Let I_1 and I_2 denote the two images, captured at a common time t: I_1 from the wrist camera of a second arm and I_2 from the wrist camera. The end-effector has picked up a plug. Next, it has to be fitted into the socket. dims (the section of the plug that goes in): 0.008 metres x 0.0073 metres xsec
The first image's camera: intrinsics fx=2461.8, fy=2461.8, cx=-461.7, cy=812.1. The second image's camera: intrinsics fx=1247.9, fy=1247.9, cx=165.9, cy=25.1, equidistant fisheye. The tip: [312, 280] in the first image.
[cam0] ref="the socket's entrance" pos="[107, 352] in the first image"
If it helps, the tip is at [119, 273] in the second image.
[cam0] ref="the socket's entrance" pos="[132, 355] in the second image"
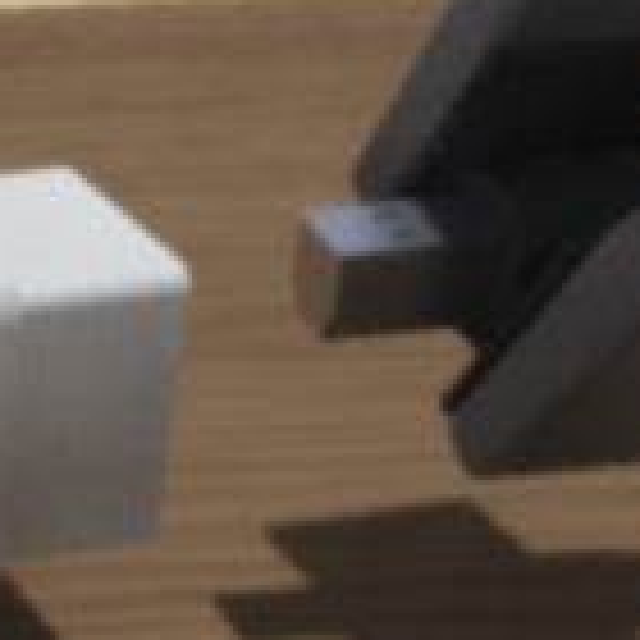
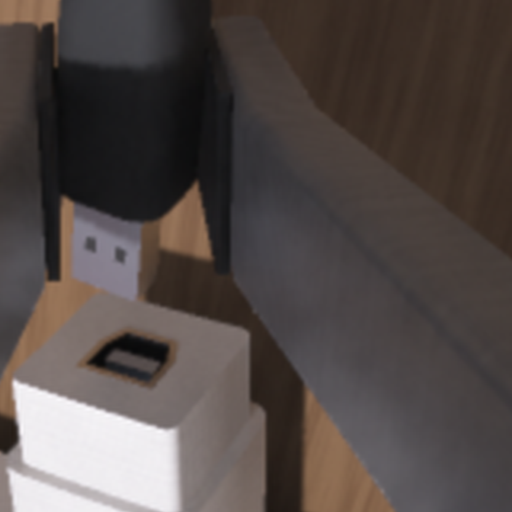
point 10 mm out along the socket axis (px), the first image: [232, 335]
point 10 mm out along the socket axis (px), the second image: [128, 286]
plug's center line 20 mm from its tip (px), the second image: [129, 119]
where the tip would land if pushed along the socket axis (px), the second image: [126, 379]
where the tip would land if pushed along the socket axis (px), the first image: [123, 304]
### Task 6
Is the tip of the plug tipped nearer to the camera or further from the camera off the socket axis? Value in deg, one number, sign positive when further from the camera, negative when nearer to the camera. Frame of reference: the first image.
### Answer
8.1
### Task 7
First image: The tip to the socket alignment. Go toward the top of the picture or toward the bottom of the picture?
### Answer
down
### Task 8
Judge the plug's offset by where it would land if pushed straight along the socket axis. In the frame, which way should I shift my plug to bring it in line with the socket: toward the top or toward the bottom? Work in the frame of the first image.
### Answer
bottom
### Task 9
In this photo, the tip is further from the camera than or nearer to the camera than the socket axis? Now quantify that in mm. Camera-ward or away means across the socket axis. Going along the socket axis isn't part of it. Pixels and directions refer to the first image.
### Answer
3.4 mm nearer
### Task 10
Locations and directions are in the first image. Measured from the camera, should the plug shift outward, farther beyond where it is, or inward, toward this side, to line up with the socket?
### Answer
Outward
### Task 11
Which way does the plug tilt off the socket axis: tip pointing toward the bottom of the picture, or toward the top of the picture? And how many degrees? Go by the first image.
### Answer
1.5 degrees up
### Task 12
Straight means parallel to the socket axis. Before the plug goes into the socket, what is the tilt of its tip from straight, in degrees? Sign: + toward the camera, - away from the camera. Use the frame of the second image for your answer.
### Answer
-6.1°
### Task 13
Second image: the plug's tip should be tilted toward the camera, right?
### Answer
yes
